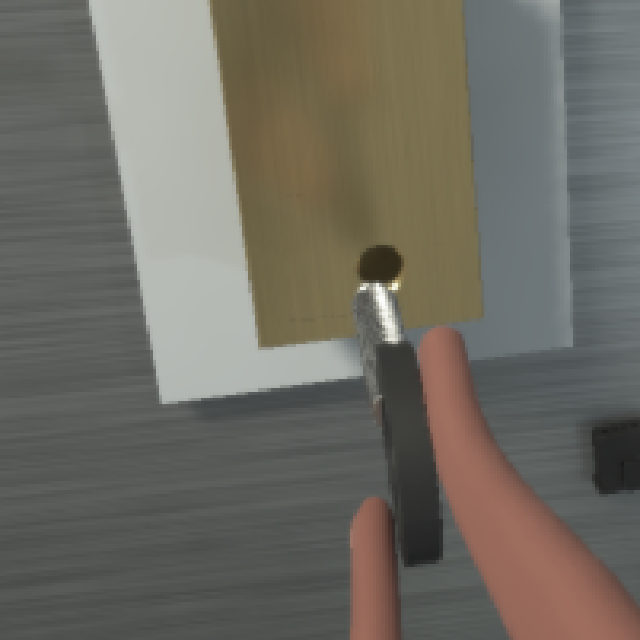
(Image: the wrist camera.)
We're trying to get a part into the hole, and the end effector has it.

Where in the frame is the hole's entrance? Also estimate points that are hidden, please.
(381, 268)

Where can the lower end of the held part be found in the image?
(374, 302)

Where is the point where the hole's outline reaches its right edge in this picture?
(404, 263)

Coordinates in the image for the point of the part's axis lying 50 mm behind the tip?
(413, 479)

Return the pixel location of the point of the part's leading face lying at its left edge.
(352, 307)

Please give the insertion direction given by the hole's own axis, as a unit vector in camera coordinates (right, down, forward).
[-0.13, -0.31, 0.94]

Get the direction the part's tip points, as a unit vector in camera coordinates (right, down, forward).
[-0.13, -0.31, 0.94]

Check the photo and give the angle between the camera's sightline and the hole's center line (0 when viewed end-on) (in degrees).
26°

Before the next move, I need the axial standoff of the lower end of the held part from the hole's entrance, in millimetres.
15.8 mm

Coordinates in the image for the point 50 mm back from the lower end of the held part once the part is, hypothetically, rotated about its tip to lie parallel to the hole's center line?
(413, 479)

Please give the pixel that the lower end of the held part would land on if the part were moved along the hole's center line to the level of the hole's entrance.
(365, 263)

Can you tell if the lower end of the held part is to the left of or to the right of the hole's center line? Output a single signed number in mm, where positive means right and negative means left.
-2.7

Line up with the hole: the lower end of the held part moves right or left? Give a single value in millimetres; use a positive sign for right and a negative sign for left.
2.7

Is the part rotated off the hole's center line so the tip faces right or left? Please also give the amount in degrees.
0°

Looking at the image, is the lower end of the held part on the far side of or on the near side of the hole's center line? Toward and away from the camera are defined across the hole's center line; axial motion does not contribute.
near side

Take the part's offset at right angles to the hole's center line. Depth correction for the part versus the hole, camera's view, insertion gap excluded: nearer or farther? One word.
farther

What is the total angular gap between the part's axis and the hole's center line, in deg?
0°
